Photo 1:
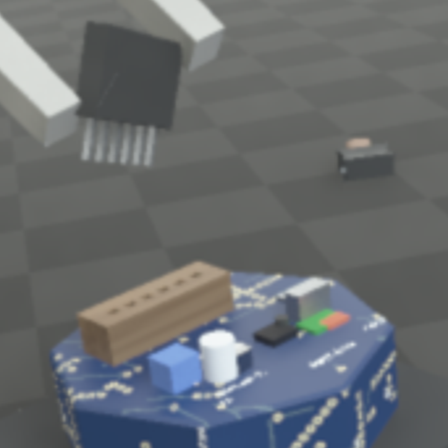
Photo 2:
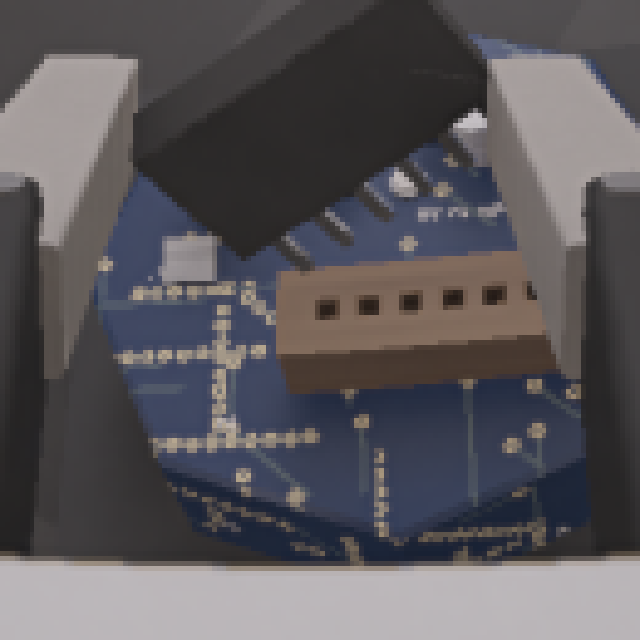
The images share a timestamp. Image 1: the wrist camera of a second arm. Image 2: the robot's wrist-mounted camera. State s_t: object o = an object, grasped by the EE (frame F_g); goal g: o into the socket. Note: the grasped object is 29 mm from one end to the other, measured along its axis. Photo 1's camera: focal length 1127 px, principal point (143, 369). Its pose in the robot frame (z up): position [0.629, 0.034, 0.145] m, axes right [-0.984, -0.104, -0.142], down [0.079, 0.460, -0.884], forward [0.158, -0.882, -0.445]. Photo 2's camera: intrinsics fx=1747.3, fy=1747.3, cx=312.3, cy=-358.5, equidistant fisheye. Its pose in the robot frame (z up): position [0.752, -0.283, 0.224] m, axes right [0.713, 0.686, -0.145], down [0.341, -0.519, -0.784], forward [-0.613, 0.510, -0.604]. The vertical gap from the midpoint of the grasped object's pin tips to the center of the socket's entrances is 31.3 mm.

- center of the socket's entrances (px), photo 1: (154, 292)
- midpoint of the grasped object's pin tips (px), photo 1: (118, 162)
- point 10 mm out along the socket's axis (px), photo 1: (148, 253)
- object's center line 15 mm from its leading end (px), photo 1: (128, 97)
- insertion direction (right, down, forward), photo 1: [0.14, 0.88, 0.44]
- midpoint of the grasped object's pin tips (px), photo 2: (407, 201)
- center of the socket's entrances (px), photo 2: (431, 300)
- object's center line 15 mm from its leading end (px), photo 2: (336, 130)
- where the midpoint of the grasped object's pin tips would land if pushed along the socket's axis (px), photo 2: (435, 345)
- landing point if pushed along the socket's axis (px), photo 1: (138, 286)
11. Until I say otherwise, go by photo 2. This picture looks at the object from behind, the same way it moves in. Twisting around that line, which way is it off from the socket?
Counterclockwise.
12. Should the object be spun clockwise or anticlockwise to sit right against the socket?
clockwise
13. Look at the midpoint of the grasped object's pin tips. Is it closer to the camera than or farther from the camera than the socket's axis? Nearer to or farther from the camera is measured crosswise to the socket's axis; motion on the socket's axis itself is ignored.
closer
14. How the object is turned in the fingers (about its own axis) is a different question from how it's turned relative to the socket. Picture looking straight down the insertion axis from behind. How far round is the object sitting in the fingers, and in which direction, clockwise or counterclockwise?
19° counterclockwise
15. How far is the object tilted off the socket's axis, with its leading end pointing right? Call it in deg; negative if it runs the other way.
22
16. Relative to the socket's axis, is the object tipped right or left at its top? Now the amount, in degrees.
22° left
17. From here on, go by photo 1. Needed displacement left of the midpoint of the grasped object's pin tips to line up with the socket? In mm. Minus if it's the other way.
-4
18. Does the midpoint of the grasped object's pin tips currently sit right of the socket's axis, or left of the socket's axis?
left
